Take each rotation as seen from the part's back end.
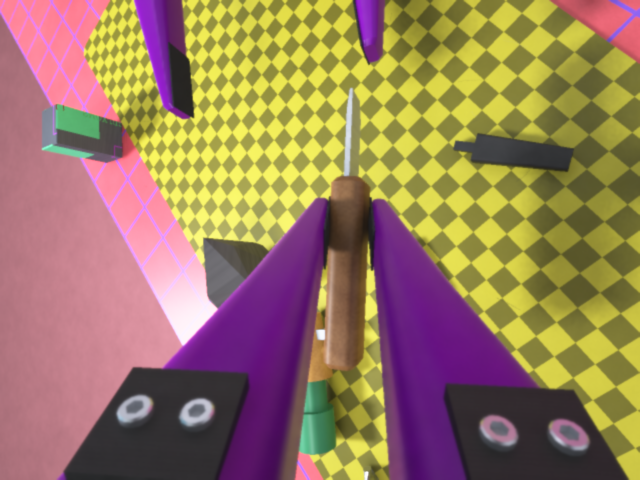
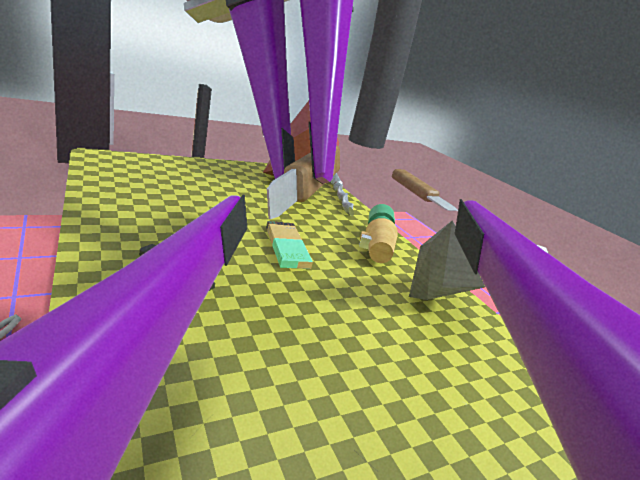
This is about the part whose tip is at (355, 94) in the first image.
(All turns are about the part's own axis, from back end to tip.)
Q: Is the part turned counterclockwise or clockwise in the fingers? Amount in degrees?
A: counterclockwise, 13°
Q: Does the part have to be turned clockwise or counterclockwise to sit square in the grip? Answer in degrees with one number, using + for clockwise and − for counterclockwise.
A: 13
